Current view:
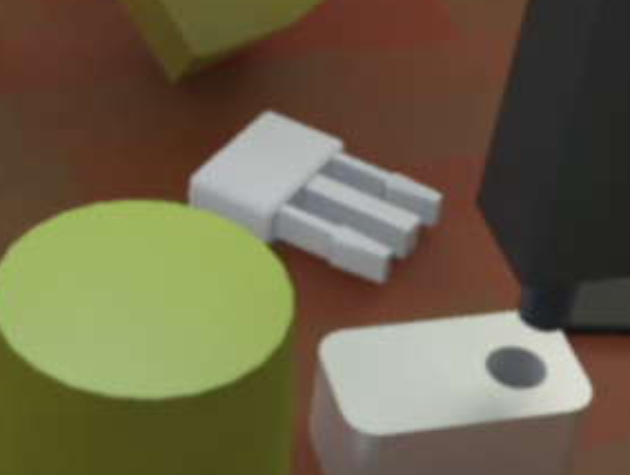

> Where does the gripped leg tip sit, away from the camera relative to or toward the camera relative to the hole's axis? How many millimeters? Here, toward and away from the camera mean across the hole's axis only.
2 mm away
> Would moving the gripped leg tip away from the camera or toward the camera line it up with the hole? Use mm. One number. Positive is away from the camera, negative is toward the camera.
-2
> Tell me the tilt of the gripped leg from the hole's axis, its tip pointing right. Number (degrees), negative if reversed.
0
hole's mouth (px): (516, 367)
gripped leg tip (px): (543, 316)
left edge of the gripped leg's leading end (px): (517, 309)
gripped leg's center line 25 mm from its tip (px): (570, 206)
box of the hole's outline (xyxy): [485, 346, 547, 389]
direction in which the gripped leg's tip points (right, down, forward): [-0.09, 0.76, 0.64]
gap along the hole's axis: 11 mm
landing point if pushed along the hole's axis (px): (532, 362)
